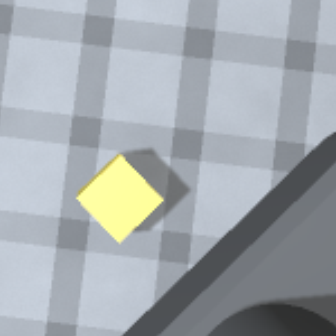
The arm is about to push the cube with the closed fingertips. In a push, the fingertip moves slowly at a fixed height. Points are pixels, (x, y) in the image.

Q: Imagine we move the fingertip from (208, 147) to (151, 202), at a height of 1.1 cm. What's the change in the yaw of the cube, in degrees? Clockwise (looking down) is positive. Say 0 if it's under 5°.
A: 34
